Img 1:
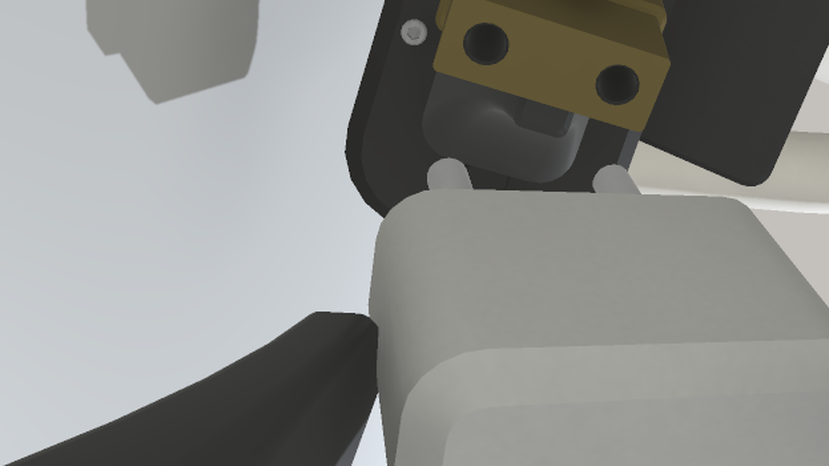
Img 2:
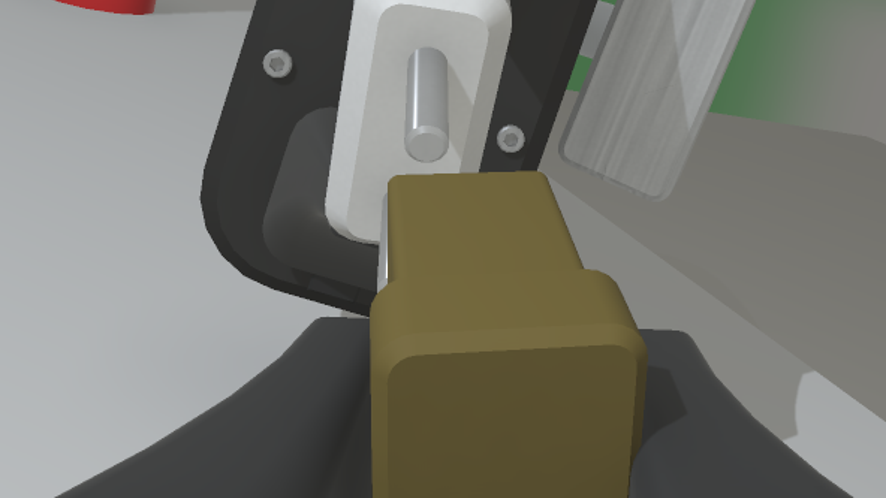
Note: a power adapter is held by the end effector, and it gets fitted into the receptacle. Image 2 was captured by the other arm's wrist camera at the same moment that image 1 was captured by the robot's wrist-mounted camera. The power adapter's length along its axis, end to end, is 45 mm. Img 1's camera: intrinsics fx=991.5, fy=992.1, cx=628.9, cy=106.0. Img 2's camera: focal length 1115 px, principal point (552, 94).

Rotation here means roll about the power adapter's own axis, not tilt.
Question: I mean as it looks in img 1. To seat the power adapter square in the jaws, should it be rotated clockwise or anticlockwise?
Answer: anticlockwise
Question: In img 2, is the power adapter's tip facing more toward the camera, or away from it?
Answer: toward
